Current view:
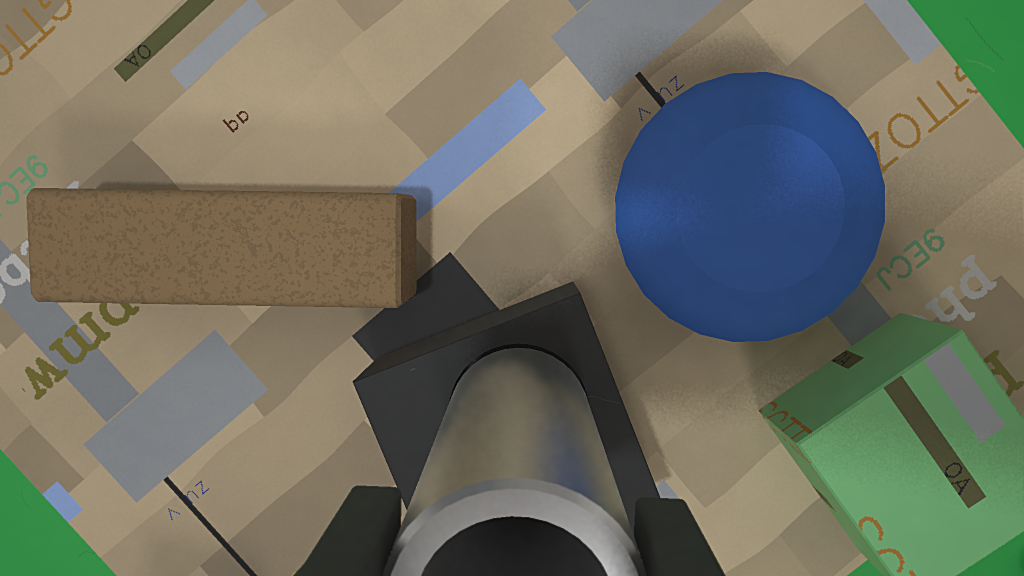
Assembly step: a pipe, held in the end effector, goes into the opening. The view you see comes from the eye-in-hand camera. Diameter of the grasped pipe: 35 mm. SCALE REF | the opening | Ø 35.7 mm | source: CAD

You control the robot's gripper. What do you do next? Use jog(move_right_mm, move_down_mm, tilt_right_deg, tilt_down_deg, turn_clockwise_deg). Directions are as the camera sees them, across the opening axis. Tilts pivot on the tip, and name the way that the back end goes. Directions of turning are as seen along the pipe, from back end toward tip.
jog(-0.1, -0.1, 0, 0, 0)
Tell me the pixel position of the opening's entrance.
[518, 413]
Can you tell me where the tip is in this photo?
[519, 417]
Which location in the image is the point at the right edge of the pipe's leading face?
[589, 417]
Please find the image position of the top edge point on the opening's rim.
[519, 343]
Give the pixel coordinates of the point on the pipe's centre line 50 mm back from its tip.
[517, 489]
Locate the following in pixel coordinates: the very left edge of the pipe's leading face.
[448, 417]
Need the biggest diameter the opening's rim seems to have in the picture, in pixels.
141 px
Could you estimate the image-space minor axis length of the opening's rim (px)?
137 px
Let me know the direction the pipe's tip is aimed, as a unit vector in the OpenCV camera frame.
[0.02, -0.10, 1.00]
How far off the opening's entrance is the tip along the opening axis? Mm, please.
Unclear from nearly end-on: roughly 0 to 13 mm. A side view would help.
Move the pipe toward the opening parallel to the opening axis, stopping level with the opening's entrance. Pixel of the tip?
[519, 413]
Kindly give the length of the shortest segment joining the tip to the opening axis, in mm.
0.1 mm
